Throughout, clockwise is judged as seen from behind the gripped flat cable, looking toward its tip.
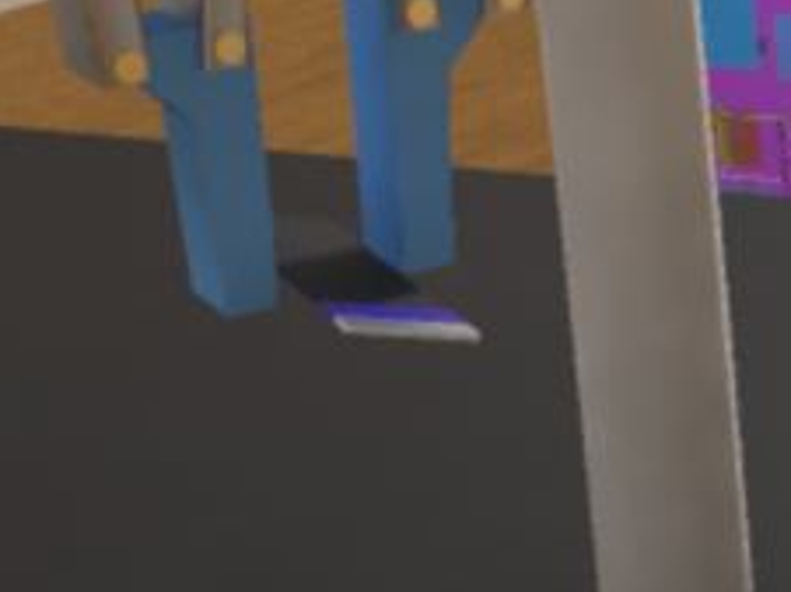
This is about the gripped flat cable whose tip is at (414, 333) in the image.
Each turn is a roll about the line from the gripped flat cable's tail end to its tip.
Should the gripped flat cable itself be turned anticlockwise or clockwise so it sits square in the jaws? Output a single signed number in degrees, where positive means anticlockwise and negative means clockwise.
-18
